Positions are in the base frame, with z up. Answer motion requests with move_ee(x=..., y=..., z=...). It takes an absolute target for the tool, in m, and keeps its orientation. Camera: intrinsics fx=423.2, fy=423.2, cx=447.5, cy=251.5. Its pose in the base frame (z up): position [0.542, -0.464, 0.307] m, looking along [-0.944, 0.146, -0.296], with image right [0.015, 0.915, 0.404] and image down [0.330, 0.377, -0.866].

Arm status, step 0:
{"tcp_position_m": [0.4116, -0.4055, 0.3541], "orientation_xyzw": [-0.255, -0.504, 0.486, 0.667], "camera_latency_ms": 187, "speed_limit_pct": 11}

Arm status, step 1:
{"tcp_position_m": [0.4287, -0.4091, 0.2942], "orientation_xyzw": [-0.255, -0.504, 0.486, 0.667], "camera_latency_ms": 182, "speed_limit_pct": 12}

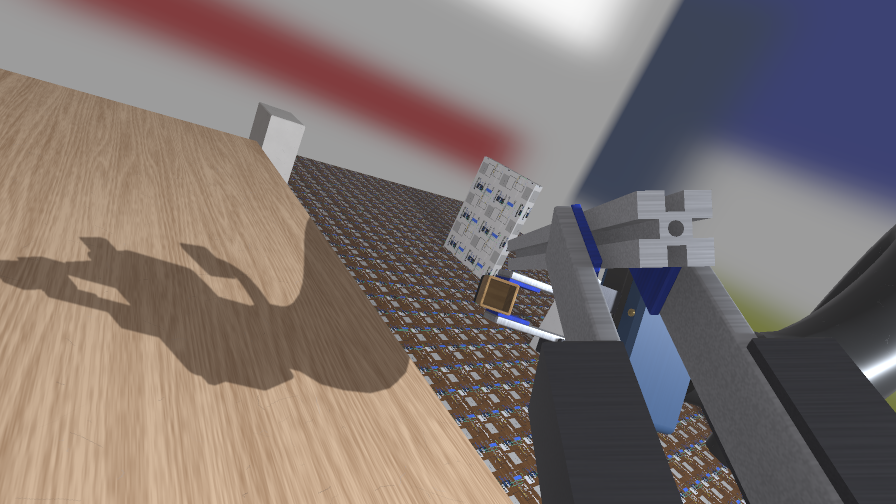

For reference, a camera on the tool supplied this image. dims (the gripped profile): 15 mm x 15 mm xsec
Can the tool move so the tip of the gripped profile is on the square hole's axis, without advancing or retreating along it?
move_ee(x=0.4371, y=-0.4080, z=0.2725)
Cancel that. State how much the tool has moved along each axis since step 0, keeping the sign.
[0.0171, -0.0036, -0.0599]
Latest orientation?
[-0.255, -0.504, 0.486, 0.667]
